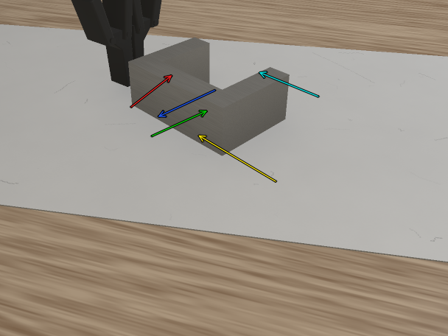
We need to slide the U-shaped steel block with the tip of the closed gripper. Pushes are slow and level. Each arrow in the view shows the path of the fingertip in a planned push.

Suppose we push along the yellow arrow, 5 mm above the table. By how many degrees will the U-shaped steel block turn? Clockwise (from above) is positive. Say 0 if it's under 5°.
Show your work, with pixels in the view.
The push goes from (275, 181) to (199, 135).
In the view, it goes mostly left.
The center of mass is at (199, 93). Projected to the push's height, it's at (199, 108).
The push's line passes below the center of mass.
Pushing left, below the center of mass, turns it clockwise.
Answer: 7
